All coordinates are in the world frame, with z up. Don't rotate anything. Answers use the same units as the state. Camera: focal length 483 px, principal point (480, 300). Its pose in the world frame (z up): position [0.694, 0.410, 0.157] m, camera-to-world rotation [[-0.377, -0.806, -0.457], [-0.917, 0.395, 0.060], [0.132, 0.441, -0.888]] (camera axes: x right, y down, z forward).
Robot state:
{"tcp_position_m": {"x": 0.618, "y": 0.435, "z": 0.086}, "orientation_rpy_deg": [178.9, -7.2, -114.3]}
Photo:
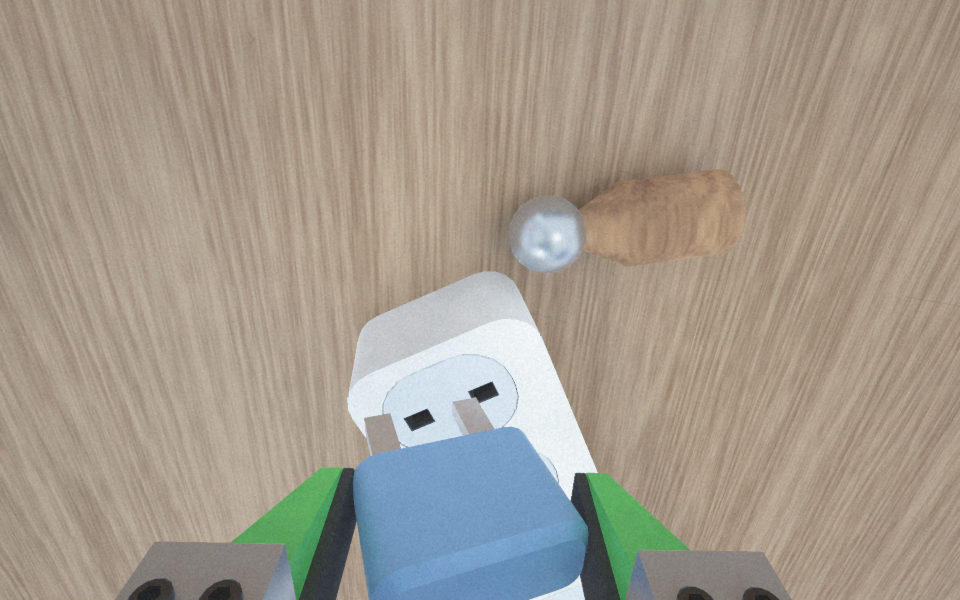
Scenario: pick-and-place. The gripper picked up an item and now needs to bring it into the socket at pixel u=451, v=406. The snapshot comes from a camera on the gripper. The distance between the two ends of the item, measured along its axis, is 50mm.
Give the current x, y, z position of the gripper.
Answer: {"x": 0.618, "y": 0.435, "z": 0.086}
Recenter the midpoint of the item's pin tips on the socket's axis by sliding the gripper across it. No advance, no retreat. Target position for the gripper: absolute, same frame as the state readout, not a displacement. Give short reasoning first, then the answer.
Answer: Now at {"x": 0.618, "y": 0.435, "z": 0.086}
Move by {"x": -0.020, "y": -0.001, "z": 0.000}
x: 0.618 - 0.020 = 0.598
y: 0.435 - 0.001 = 0.434
z: 0.086 + 0.000 = 0.086
=> {"x": 0.598, "y": 0.434, "z": 0.086}
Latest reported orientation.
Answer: [178.9, -7.2, -114.3]
